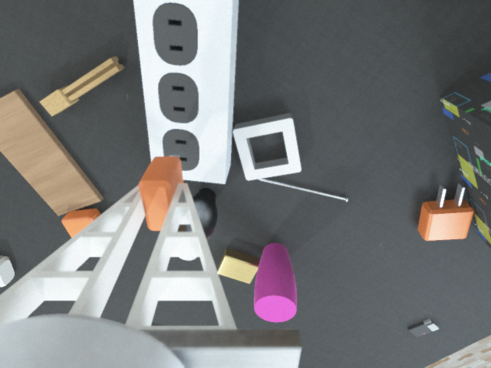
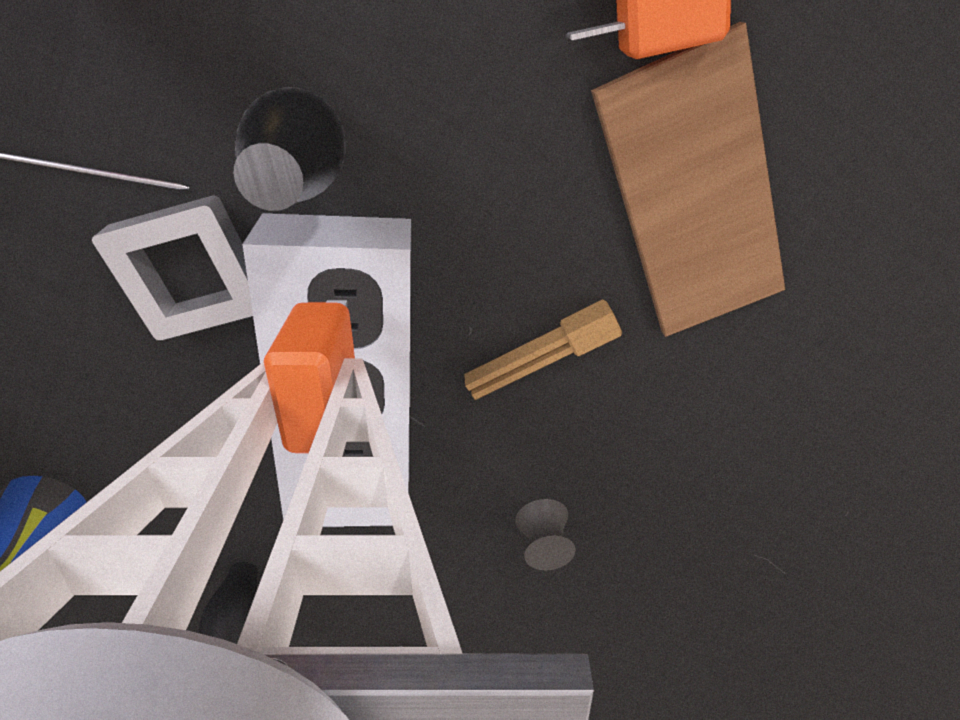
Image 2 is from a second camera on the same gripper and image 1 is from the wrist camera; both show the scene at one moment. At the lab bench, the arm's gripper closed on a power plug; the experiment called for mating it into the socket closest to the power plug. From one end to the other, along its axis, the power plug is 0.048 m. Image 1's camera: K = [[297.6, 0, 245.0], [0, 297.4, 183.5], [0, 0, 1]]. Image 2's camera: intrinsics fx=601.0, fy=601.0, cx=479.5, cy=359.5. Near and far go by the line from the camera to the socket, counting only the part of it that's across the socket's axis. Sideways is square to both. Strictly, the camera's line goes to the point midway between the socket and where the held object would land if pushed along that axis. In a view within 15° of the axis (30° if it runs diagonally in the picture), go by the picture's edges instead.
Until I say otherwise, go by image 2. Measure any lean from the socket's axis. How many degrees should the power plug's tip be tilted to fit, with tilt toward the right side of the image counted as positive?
-5°
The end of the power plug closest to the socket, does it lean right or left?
It leans right.
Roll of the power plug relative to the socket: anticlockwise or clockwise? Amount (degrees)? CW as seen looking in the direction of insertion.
4 degrees anticlockwise
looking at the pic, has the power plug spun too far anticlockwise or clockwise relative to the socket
anticlockwise
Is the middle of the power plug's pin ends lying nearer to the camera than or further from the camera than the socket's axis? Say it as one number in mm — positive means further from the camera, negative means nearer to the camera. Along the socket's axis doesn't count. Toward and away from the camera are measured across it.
-3.4
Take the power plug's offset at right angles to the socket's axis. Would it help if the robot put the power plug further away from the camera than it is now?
Yes
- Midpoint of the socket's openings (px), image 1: [181, 150]
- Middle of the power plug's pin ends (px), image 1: [176, 164]
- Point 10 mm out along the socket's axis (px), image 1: [176, 157]
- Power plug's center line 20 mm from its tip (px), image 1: [169, 181]
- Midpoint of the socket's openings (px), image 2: [345, 310]
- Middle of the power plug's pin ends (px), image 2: [340, 320]
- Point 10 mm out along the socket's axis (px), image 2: [342, 324]
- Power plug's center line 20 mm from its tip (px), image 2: [326, 352]
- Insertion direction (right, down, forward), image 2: [-0.09, -0.54, 0.84]
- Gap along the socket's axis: 13.4 mm
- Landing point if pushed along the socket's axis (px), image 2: [344, 300]
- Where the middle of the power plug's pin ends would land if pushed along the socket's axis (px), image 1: [181, 155]
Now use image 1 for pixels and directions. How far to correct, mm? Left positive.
2.1 mm
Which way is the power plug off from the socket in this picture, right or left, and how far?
Right, 2.1 mm
